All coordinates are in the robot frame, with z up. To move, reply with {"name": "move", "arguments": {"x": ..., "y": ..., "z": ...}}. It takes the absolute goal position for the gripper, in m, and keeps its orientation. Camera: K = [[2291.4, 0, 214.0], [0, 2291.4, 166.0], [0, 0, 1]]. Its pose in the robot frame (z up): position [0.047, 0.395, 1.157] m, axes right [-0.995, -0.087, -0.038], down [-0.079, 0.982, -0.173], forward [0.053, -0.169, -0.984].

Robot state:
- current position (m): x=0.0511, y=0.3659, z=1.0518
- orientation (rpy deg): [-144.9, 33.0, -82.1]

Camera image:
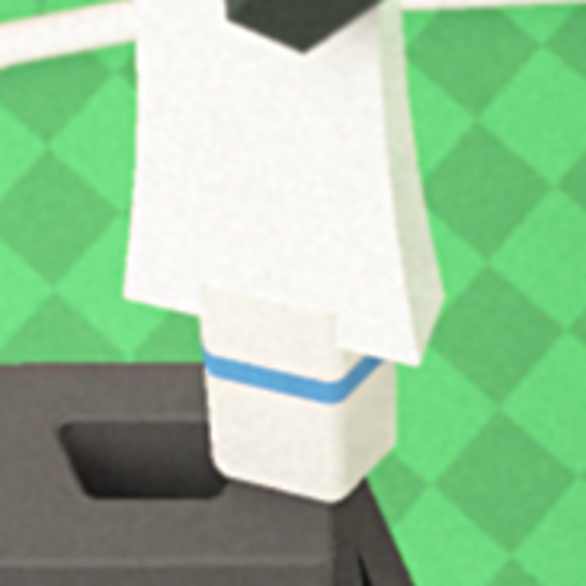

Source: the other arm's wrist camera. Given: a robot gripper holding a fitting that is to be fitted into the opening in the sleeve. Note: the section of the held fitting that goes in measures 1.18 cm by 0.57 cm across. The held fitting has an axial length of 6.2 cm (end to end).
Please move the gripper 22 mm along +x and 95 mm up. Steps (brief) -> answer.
Now at x=0.0511, y=0.3659, z=1.0518
Move by x=0.0220, y=0.0000, z=0.0950
x: 0.0511 + 0.0220 = 0.0731
y: 0.3659 + 0.0000 = 0.3659
z: 1.0518 + 0.0950 = 1.1468
So: {"name": "move", "arguments": {"x": 0.0731, "y": 0.3659, "z": 1.1468}}

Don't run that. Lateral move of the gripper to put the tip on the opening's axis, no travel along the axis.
{"name": "move", "arguments": {"x": 0.0596, "y": 0.3656, "z": 1.0516}}

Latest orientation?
[-144.9, 33.0, -82.1]
